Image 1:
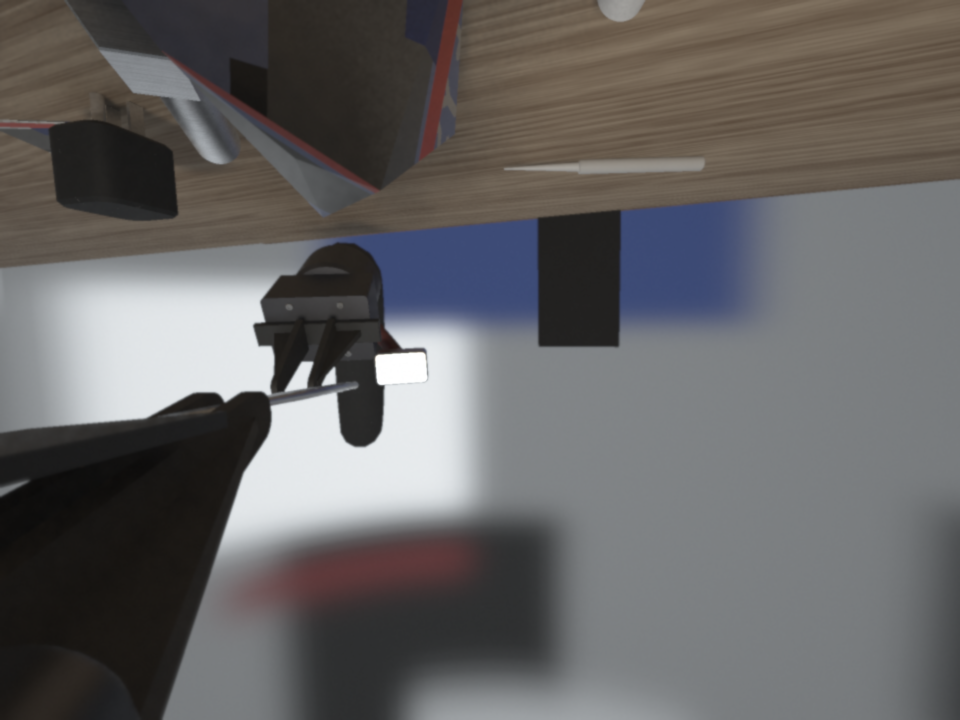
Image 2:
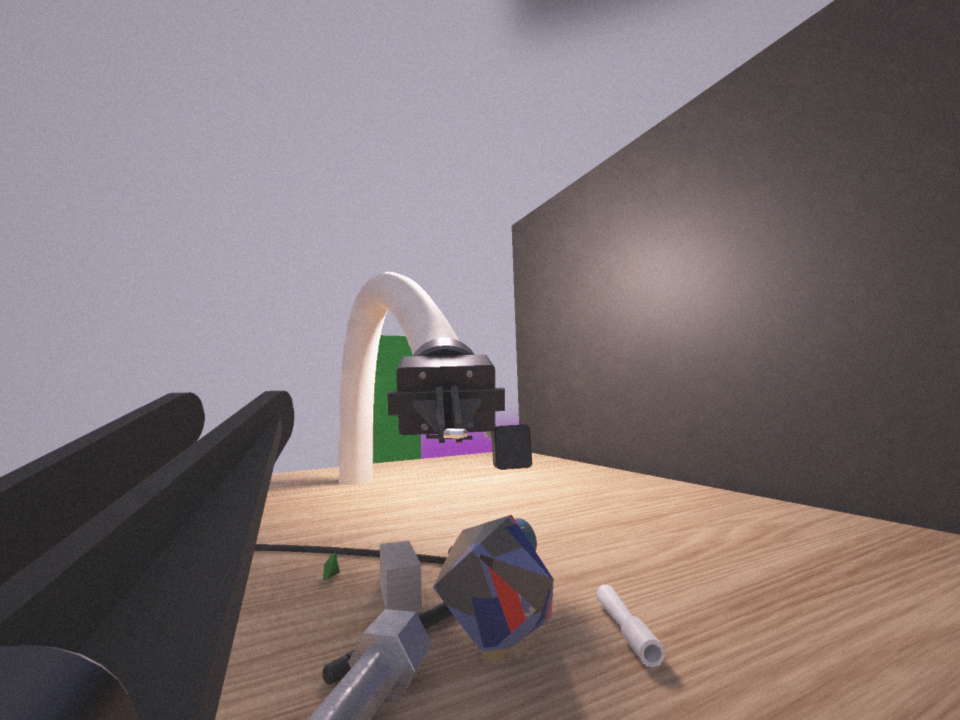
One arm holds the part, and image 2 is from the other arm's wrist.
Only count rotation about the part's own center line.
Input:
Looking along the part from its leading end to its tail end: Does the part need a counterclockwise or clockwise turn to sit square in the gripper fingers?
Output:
counterclockwise

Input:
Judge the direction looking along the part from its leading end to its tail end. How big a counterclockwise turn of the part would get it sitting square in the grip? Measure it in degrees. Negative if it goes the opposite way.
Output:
+4

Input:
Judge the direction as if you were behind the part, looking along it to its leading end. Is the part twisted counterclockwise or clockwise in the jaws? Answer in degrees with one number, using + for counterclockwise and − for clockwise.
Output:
+4
